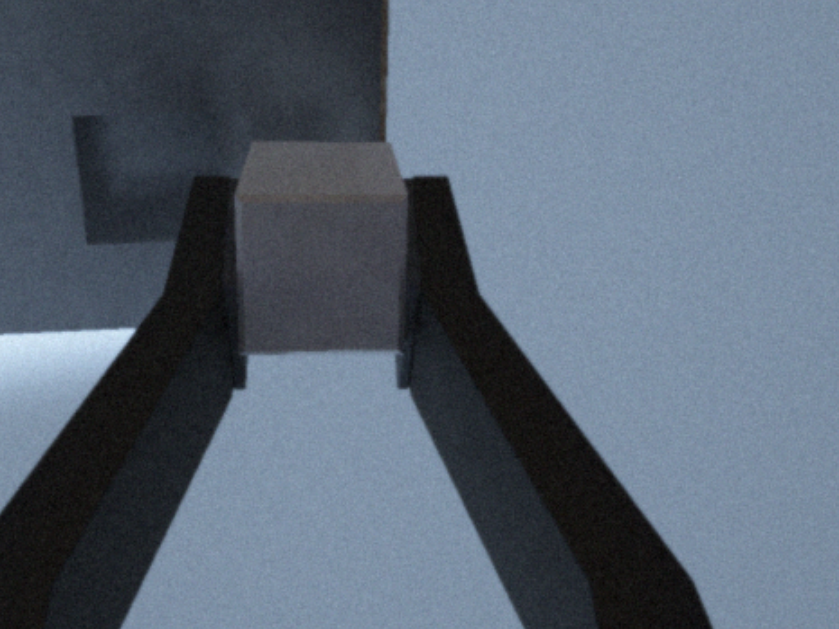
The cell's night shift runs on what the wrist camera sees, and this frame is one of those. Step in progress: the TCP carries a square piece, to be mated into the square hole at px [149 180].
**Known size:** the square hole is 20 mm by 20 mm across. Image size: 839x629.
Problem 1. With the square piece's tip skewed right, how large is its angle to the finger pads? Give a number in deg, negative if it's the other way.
0

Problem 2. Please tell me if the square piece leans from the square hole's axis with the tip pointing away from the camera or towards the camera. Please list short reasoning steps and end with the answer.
If it were straight, the square piece would be seen about 25° from end-on
It's seen about 15° from end-on
Its rear end leans 25 - 15 = 10° towards the camera, so its tip points away from the camera
Final answer: away

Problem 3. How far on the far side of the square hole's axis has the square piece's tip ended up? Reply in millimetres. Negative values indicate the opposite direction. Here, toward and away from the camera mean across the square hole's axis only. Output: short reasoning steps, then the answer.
Tip at [321, 207], square hole at [149, 180]
Gap along the axis ≈ 8.5 mm
Pushed straight in, it lands at [317, 183]
Its miss has a component of 2.0 px away from the camera
Scale that way ≈ 6.34 px/mm
Offset = 2.0 / 6.34 = 0.3 mm
Final answer: 0.3

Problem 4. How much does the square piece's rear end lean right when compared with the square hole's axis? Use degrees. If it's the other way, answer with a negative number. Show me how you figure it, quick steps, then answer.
Tip at [321, 207]
30 mm back along its center line: [321, 275]
If it were straight, that would be at [341, 316]
The difference has a component of 21.2 px left
At about 8.83 px/mm, that's 21.2 / 8.83 = 2.4 mm
Its rear end leans asin(2.4 / 30) = 5° that way, so its tip points right
Final answer: -5
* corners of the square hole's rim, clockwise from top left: [70, 116], [215, 111], [223, 239], [86, 245]
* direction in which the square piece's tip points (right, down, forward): [-0.02, -0.31, 0.95]
